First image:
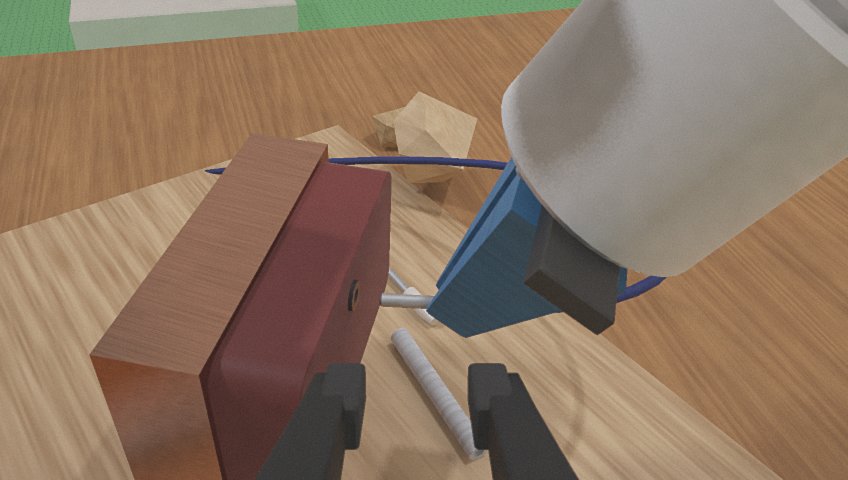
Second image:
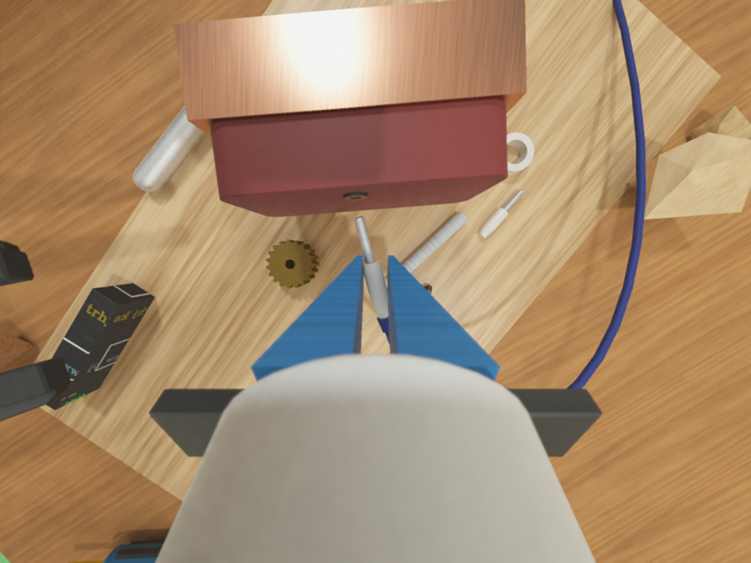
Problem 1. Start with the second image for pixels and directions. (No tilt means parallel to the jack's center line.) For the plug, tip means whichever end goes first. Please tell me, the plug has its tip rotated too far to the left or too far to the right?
Too far to the left.

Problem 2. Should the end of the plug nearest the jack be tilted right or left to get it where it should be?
right
